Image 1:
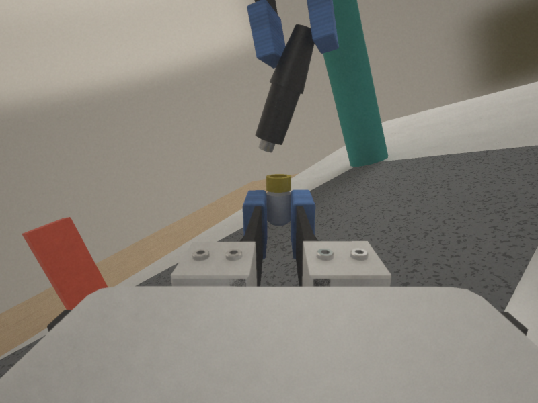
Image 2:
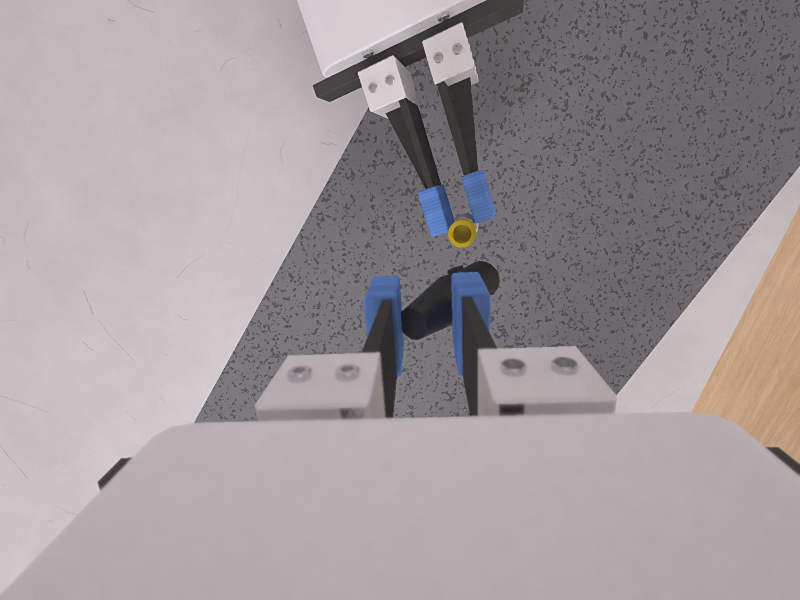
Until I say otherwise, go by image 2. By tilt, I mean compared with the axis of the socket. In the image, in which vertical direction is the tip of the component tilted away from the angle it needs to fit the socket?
Up
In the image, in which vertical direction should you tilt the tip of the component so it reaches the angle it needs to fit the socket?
Down
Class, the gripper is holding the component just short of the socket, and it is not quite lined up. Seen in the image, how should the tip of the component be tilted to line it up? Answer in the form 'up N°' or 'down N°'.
down 2°
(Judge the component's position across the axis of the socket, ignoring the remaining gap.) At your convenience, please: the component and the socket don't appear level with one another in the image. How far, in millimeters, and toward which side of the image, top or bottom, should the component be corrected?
Toward the top, 15.0 mm
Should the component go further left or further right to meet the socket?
left
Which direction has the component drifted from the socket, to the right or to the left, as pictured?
It has drifted to the right.
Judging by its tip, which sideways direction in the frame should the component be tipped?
Left
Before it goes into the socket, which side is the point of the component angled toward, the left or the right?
It's angled toward the right.
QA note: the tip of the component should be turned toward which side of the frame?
Left
